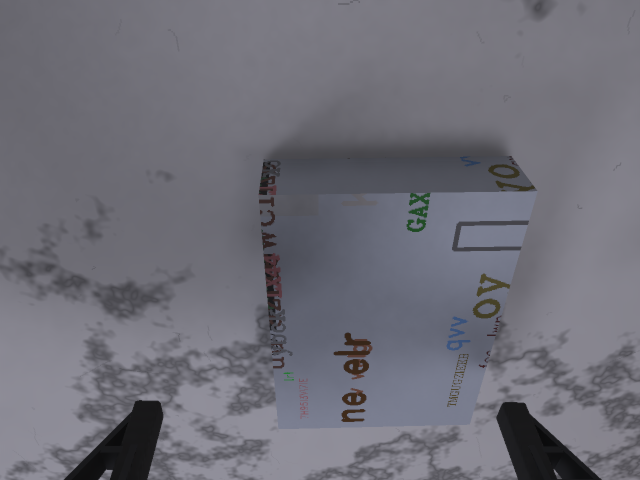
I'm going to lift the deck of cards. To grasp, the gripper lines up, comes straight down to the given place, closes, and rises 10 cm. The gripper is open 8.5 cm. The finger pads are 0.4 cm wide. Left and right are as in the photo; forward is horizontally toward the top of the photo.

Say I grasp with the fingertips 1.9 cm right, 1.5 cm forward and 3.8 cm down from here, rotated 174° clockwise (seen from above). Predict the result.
A finger hits the table on the way in.
